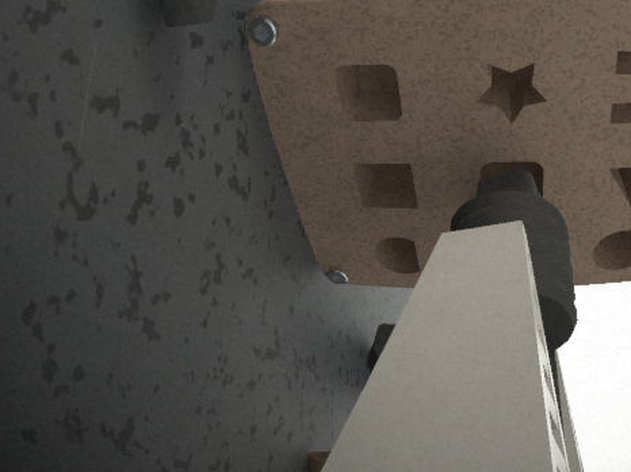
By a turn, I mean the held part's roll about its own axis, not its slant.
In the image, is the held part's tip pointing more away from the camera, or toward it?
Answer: away
